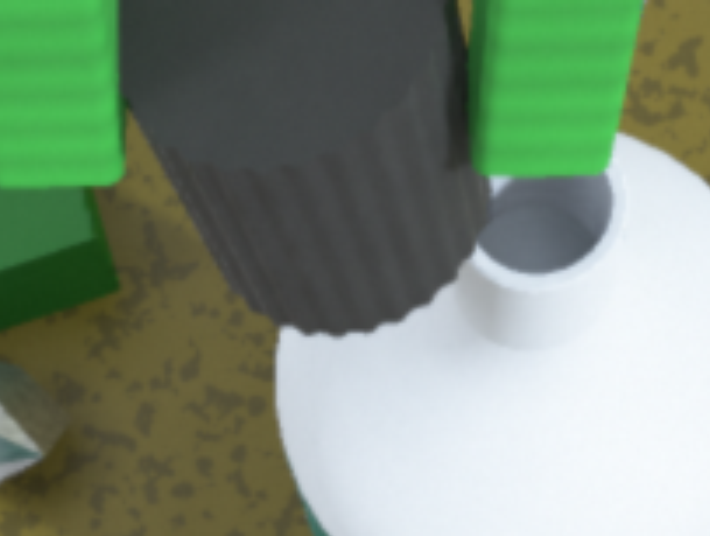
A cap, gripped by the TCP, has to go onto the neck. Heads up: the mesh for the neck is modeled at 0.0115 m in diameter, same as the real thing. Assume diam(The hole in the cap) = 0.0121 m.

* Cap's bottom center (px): [347, 200]
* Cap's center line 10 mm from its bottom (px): [311, 103]
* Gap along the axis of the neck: 10.6 mm
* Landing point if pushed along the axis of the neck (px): [359, 278]
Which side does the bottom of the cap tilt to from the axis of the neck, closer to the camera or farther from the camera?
Closer
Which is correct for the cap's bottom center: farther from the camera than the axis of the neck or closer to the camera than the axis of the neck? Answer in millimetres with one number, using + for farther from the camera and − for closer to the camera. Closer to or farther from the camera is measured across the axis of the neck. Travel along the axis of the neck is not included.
-4.1
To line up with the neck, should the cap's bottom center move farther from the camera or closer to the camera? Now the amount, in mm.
4.1 mm farther
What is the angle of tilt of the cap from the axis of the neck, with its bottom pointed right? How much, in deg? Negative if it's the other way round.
7
